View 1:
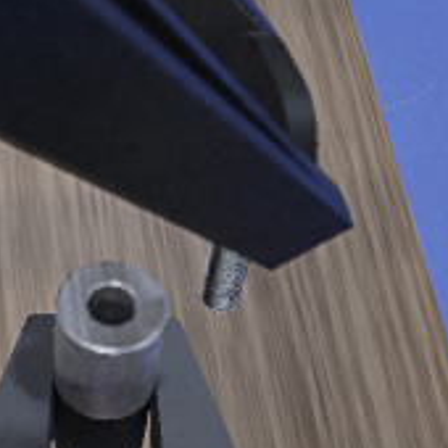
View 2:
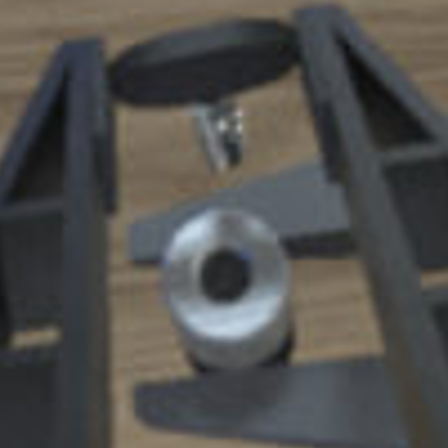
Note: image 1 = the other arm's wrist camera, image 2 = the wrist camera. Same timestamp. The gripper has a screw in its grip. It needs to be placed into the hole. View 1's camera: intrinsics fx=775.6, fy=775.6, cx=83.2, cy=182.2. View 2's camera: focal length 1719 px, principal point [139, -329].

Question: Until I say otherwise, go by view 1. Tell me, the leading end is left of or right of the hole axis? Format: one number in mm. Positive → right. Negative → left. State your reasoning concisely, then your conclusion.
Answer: Leading end at [218, 297], hole at [111, 302]
Gap along the axis ≈ 2.7 mm
Pushed straight in, it lands at [213, 313]
Its miss has a component of 102.4 px right
Scale that way ≈ 9.93 px/mm
Offset = 102.4 / 9.93 = 10.3 mm
Answer: +10.3

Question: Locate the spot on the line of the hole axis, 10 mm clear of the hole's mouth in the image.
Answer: [118, 238]

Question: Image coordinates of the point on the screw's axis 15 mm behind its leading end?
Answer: [246, 189]

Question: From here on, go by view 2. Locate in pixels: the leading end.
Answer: [223, 150]

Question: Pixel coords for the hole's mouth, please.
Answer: [223, 273]

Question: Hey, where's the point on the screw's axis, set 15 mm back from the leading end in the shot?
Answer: [211, 96]

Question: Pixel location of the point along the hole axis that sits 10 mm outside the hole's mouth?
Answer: [217, 245]

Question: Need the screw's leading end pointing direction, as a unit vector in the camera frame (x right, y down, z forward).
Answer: [0.11, 0.54, 0.84]

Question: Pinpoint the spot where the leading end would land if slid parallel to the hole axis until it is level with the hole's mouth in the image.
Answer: [225, 159]

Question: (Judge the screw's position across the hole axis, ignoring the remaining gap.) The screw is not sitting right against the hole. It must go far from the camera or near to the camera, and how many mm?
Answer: Near to the camera, by 10.1 mm.

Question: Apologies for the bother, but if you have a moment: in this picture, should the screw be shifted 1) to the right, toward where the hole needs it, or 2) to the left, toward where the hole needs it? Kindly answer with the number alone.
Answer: 2
